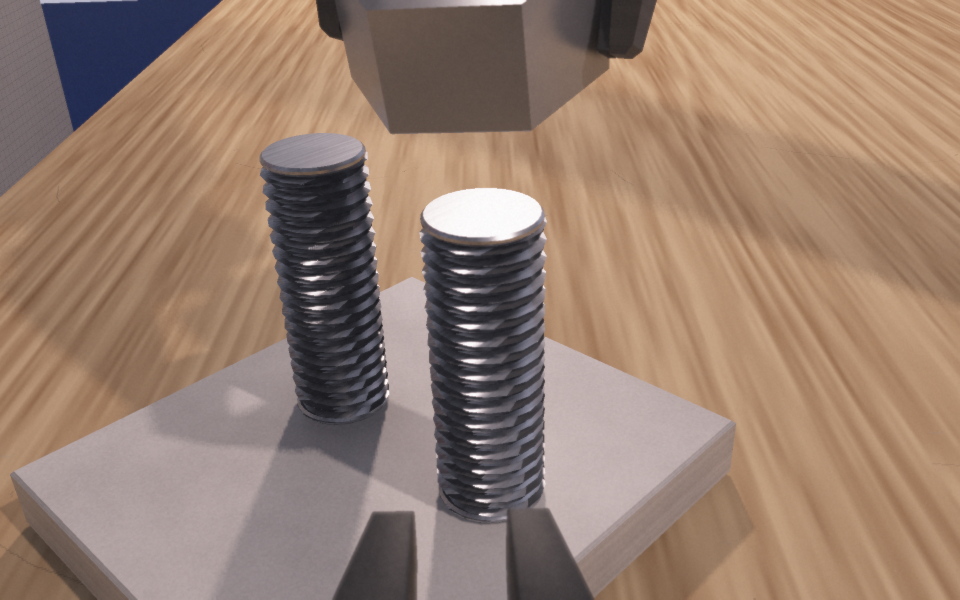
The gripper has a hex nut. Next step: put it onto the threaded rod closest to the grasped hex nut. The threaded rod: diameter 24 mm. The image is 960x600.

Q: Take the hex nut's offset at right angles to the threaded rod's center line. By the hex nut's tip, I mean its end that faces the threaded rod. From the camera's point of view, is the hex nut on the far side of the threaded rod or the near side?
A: The near side
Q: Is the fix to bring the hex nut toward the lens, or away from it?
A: Away from the lens, 1.5 mm.
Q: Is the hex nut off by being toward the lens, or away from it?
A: Toward the lens, 1.5 mm.
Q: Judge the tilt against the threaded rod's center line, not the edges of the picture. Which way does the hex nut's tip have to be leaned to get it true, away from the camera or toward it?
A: Toward
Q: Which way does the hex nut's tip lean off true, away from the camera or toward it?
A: Away
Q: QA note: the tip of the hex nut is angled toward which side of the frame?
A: Right
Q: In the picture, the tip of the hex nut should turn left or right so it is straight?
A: left
